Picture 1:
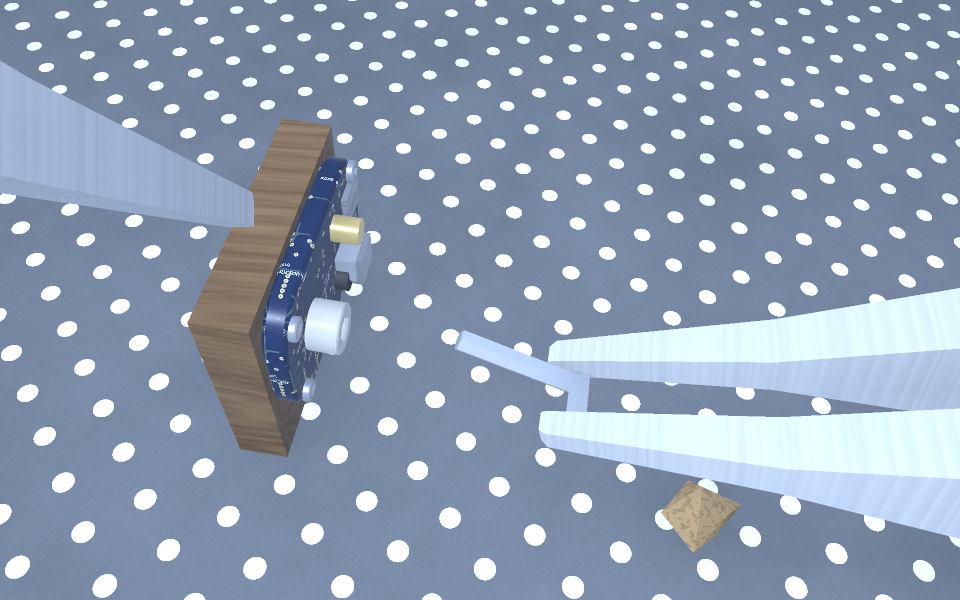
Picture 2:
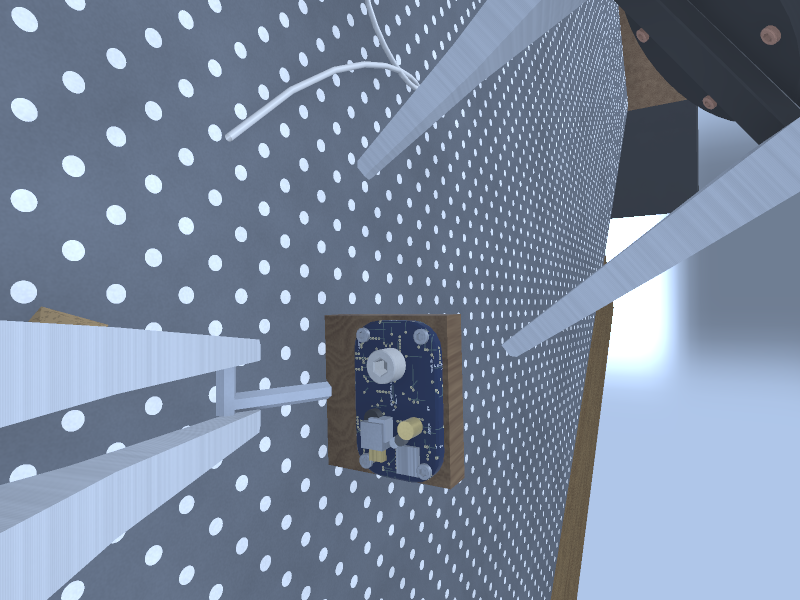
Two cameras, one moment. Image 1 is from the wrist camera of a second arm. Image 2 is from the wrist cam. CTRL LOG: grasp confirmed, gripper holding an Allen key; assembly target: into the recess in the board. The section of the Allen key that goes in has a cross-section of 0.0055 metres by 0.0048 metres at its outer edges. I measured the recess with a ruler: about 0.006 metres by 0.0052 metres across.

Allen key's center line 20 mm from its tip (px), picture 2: [268, 398]
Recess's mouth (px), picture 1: [344, 328]
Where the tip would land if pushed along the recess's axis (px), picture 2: [374, 377]
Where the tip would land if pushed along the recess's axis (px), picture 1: [349, 322]
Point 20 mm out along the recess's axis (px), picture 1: [429, 342]

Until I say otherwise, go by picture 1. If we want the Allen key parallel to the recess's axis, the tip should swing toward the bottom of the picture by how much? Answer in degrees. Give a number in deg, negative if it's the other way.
12

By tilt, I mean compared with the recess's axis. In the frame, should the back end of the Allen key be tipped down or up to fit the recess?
up

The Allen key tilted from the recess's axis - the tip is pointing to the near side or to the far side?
Near side

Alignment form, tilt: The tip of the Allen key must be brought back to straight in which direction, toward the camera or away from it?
The tip must be brought back 15° away from the camera.
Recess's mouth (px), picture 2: [380, 367]
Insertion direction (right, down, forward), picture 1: [-0.99, -0.16, 0.05]

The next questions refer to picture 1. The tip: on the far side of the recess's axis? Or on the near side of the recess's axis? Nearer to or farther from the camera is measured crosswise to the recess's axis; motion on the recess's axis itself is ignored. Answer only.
Far side
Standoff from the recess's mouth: 26.3 mm
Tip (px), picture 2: [328, 390]
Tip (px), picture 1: [458, 339]
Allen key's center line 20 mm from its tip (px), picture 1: [534, 368]

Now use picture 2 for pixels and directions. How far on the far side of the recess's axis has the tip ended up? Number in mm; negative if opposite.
3.4

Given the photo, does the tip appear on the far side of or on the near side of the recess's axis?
Far side
